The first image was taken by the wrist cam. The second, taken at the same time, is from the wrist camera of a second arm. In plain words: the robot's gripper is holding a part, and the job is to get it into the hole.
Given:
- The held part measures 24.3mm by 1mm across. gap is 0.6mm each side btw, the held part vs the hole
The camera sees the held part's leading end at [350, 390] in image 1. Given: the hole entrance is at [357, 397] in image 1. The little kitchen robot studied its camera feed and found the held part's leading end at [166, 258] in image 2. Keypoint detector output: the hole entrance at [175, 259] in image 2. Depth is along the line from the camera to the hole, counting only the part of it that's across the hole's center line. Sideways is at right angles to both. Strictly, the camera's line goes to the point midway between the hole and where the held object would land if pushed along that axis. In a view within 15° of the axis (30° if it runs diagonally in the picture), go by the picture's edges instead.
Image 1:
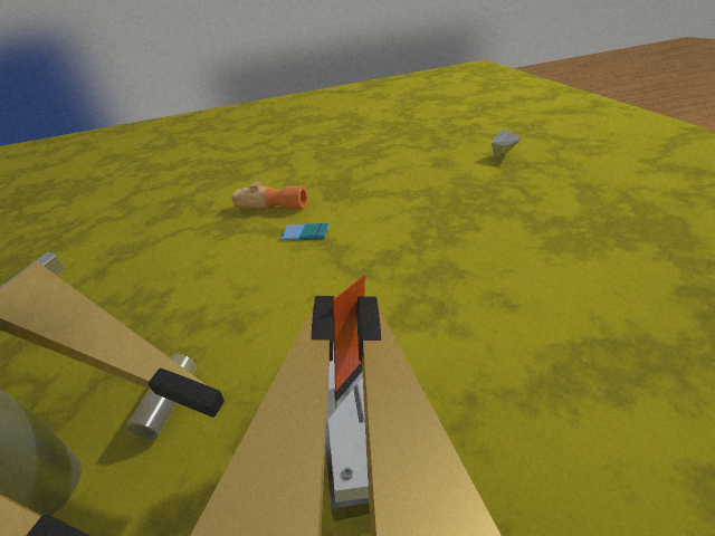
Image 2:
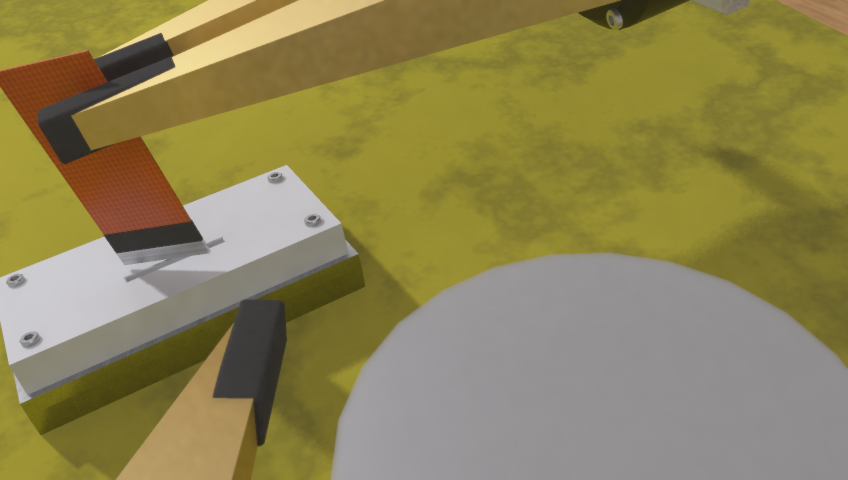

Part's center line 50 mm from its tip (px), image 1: [349, 298]
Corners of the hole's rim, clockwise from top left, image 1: [351, 376], [355, 375], [364, 422], [359, 422]
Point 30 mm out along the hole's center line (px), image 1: [358, 353]
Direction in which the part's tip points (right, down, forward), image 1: [0.00, 0.90, 0.44]
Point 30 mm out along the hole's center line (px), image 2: [133, 156]
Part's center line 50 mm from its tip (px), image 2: [53, 84]
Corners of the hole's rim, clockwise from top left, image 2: [125, 277], [222, 237], [225, 241], [126, 281]
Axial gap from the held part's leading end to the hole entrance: 3.1 mm
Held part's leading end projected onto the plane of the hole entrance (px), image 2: [171, 268]
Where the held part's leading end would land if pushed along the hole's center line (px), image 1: [350, 395]
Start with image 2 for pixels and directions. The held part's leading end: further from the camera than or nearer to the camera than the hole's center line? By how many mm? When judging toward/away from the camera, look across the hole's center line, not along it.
Nearer, 3.2 mm
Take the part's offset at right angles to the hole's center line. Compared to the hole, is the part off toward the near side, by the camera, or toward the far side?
Toward the near side, 3.2 mm.
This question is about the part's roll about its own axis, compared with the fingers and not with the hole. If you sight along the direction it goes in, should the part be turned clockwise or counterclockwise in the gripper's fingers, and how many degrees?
Counterclockwise, 32 degrees
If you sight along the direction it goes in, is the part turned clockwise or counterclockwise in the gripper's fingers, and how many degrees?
Clockwise, 32 degrees
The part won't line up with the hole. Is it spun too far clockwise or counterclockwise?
It's spun 39° too far clockwise.
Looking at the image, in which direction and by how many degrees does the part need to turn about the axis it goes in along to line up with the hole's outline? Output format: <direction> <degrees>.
counterclockwise 39
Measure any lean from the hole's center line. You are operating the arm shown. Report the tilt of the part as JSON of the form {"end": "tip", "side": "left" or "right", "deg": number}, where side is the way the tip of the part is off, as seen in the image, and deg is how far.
{"end": "tip", "side": "right", "deg": 9}
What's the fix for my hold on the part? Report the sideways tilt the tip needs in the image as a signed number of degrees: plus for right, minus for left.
-9°
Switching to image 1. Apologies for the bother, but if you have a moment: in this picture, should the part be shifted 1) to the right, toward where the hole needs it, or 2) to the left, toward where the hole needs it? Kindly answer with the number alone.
1
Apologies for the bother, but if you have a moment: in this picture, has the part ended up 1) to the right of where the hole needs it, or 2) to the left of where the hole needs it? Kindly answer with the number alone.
2
